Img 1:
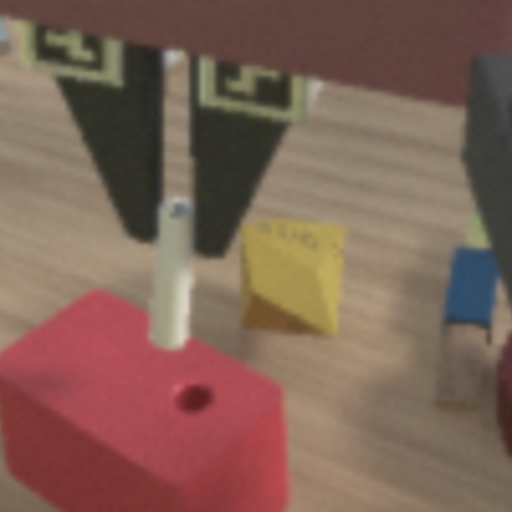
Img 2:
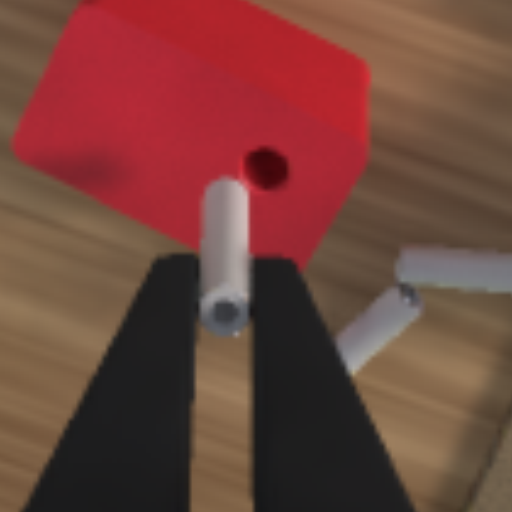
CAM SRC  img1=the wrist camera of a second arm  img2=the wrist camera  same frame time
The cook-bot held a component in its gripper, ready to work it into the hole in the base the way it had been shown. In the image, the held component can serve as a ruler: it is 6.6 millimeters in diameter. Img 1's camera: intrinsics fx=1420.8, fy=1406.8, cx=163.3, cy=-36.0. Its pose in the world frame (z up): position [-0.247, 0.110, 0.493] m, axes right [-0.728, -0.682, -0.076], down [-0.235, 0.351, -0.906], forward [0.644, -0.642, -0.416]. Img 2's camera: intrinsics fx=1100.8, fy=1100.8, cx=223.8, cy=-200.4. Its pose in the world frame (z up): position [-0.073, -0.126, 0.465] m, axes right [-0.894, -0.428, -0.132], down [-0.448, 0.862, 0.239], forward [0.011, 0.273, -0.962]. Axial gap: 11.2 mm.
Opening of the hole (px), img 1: (192, 396)
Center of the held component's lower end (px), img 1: (167, 337)
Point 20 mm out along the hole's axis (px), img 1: (185, 309)
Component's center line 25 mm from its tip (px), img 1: (177, 220)
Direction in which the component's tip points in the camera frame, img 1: [-0.07, 0.93, 0.36]
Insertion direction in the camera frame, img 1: [0.08, 0.91, 0.42]
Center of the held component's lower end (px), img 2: (226, 199)
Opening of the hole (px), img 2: (264, 171)
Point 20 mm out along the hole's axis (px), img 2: (250, 252)
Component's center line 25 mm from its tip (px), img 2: (224, 300)
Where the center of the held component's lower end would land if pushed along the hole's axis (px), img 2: (235, 157)
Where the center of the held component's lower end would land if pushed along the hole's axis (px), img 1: (172, 385)
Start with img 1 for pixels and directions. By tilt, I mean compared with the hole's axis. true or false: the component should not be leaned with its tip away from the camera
false
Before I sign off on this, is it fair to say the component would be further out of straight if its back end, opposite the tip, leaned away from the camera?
Yes
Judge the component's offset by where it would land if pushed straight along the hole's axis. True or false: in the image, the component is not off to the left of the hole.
False
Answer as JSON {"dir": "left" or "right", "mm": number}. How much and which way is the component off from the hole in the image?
{"dir": "left", "mm": 4}
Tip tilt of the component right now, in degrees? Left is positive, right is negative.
+8.6°
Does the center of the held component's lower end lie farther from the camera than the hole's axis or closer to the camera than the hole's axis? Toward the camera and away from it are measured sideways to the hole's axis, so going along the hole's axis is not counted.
Farther
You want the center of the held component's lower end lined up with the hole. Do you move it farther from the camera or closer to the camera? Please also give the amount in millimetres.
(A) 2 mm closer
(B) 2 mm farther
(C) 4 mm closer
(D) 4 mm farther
C
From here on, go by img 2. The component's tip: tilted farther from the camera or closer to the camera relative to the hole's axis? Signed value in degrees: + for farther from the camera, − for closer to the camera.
6.9
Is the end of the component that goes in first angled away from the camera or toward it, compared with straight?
away
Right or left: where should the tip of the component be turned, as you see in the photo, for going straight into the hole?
right
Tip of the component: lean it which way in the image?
Right
